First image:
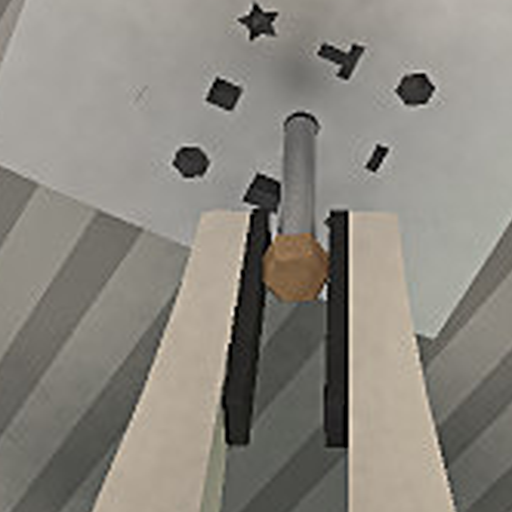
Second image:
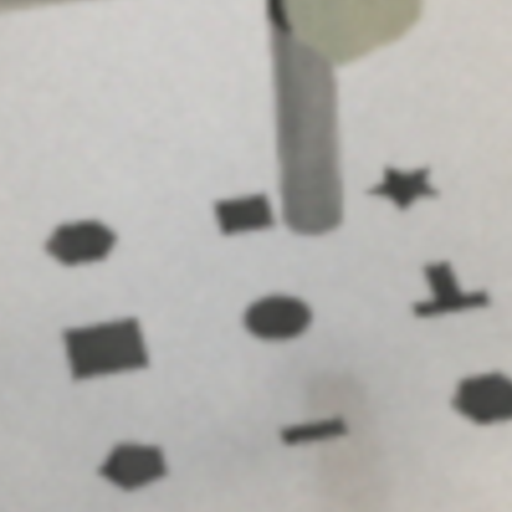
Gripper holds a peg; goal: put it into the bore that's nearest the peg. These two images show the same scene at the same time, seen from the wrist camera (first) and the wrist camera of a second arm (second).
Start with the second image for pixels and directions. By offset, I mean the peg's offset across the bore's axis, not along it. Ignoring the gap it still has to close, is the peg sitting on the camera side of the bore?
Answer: No

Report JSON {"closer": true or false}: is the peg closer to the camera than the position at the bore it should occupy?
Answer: {"closer": false}

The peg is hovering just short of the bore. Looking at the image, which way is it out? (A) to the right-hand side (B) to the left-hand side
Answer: A

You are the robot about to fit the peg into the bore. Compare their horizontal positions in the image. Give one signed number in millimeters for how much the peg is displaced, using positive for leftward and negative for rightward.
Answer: -3.0 mm
